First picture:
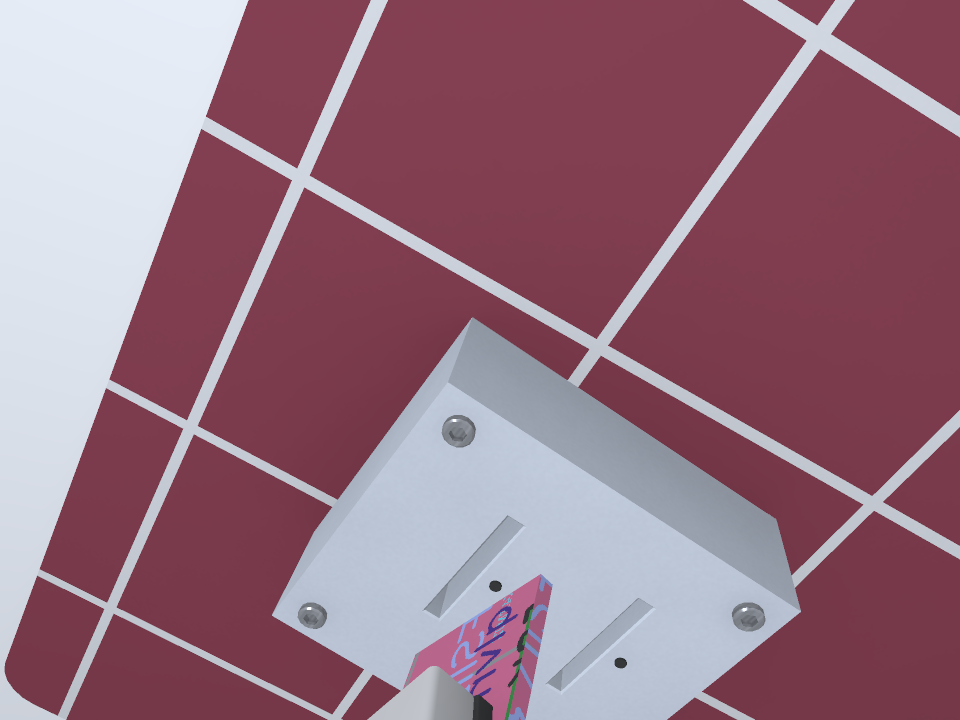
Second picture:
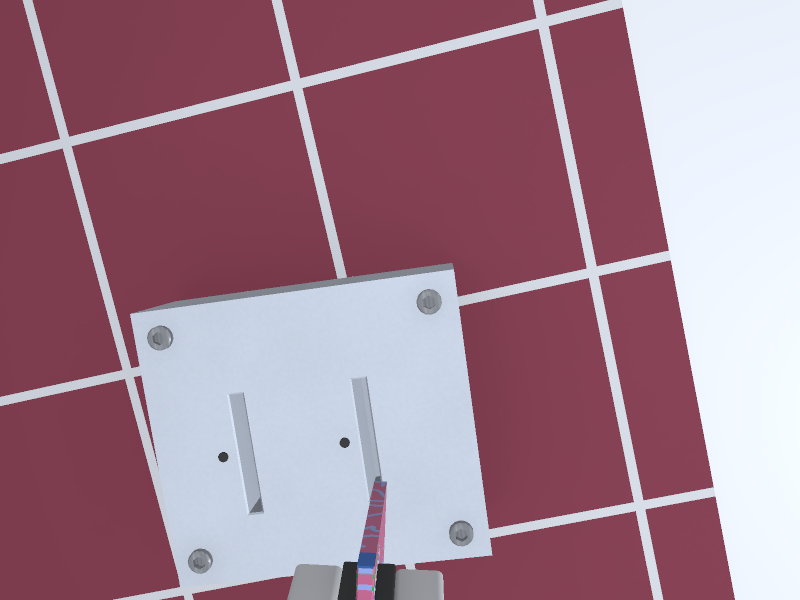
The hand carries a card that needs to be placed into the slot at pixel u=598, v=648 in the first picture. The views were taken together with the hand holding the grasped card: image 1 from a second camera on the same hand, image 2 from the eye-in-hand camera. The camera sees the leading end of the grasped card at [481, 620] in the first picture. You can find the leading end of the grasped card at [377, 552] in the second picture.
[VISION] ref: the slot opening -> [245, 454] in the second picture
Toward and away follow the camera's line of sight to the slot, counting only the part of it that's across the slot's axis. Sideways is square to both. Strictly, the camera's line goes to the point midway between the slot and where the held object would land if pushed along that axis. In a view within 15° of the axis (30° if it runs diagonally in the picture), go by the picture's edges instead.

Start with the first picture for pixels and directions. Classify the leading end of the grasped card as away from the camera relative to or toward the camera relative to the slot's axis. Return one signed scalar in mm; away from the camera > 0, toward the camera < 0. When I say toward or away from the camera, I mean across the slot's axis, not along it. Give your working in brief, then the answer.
The first picture: leading end at [481, 620], slot at [598, 648]
The second picture: leading end at [377, 552], slot at [245, 454]
Let g be the gap along the axis, d the offset away from the first picture's camera, and s the offset to the right in the first picture
s ≈ -17.1 mm
In the first picture it looks -2.3 mm out along the axis: 0.71 g + 0.7 d + 0.06 s = -2.3
In the second picture it looks 27.3 mm across the axis (right is positive): -0.99 d - 0.17 s = 27.3
Solving: g = 22.5 mm, d = -24.6 mm
Answer: -24.6
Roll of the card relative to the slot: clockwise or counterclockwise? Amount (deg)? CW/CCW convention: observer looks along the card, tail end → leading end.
Clockwise, 10 deg
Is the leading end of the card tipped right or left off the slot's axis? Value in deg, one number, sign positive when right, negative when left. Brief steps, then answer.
Leading end at [481, 620]
10 mm back along its center line: [463, 681]
If it were straight, that would be at [468, 681]
The difference has a component of 5.9 px left
At about 8.43 px/mm, that's 5.9 / 8.43 = 0.7 mm
Its tail end leans asin(0.7 / 10) = 4° that way, so its leading end points right
Answer: +4
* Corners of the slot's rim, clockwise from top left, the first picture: [547, 684], [638, 599], [653, 609], [560, 692]
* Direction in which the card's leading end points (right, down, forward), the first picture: [0.21, -0.46, 0.86]
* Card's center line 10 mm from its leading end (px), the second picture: [373, 580]
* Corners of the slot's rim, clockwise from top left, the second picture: [228, 395], [242, 393], [262, 512], [248, 513]
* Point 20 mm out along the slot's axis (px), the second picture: [211, 493]
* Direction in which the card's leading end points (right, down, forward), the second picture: [0.03, -0.05, 1.00]
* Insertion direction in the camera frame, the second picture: [0.07, -0.11, 0.99]
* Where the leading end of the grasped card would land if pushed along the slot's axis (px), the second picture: [388, 498]
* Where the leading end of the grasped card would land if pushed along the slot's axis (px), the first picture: [502, 513]
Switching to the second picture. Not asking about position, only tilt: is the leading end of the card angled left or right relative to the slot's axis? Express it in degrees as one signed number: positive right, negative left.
0
